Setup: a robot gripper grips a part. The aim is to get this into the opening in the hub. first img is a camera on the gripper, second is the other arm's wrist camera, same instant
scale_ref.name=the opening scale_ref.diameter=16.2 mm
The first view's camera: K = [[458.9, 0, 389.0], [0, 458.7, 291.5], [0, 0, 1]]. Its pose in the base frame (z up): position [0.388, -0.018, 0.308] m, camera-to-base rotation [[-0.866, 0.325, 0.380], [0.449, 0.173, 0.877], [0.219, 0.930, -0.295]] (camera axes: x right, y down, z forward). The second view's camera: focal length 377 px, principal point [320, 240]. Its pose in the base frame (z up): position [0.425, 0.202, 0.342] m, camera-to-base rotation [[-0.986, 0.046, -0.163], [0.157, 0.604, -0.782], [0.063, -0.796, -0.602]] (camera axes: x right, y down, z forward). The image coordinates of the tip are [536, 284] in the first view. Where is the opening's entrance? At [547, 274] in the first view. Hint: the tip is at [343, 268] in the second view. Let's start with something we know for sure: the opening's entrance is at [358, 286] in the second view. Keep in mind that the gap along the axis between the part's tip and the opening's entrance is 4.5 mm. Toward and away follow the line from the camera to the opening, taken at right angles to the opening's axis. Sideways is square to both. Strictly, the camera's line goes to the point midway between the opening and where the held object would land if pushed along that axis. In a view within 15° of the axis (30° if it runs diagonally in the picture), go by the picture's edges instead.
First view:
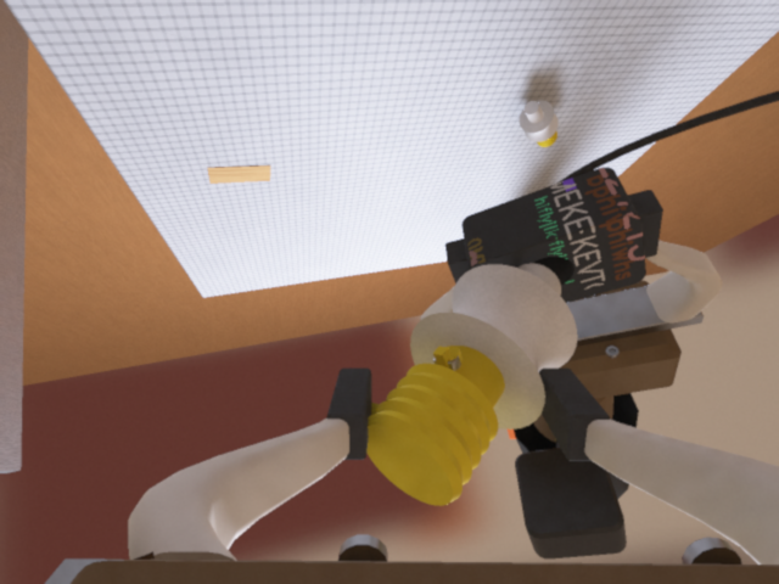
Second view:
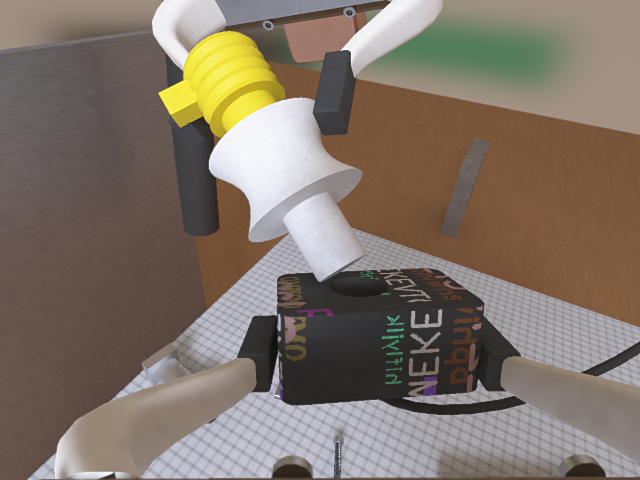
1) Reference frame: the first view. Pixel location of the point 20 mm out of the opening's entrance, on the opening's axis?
[563, 326]

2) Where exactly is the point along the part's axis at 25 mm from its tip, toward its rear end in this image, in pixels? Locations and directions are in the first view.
[502, 331]

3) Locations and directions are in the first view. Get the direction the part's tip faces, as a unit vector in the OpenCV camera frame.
[0.58, -0.53, 0.62]

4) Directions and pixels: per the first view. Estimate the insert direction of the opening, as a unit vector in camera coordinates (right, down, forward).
[-0.01, -0.77, 0.64]

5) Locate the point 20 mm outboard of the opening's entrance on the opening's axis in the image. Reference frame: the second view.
[359, 213]

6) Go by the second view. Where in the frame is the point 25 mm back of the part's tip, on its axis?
[297, 193]

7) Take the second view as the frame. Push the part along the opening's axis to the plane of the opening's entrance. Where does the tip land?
[343, 284]

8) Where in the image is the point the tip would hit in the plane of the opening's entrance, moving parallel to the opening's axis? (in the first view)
[533, 273]

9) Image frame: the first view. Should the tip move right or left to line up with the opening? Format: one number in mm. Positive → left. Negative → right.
-3.9

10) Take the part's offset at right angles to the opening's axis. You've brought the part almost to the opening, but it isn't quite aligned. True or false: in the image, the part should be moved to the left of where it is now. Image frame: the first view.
False

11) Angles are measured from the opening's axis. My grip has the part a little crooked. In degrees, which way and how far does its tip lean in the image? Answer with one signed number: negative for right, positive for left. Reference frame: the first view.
-28°

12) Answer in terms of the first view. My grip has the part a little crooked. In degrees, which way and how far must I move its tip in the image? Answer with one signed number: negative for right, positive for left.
28°

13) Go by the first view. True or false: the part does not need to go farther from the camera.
False

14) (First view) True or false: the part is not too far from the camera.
True

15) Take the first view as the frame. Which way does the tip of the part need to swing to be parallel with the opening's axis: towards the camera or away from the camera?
towards
